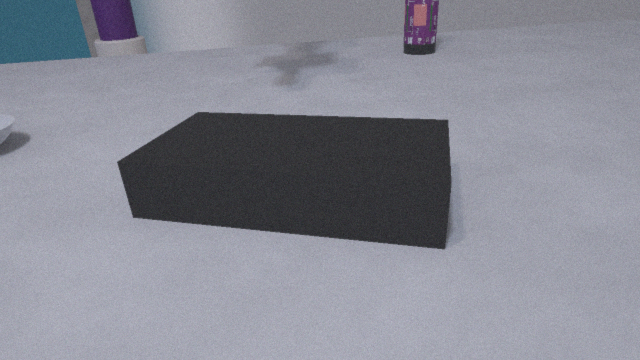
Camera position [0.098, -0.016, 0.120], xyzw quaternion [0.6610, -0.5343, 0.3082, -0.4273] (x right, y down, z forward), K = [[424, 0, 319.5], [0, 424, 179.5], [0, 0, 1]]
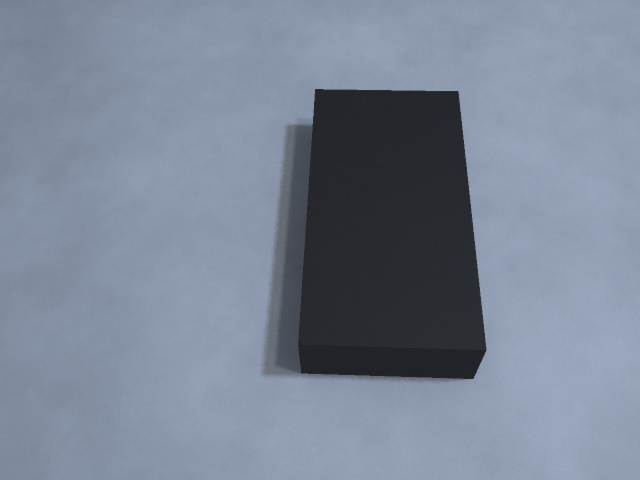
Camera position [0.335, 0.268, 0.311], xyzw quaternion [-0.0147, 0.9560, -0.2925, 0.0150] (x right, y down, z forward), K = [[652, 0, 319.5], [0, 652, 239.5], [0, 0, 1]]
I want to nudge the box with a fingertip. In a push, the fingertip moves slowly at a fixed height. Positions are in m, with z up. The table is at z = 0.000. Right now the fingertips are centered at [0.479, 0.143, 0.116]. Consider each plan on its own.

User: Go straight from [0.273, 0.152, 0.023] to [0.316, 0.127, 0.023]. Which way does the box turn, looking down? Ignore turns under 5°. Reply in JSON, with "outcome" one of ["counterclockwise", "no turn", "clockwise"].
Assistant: {"outcome": "clockwise"}

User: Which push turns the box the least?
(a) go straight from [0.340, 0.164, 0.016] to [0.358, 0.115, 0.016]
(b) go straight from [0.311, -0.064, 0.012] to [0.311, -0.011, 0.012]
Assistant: (b)

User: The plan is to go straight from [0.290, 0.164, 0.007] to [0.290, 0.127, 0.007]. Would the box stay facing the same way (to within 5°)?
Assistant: Yes.
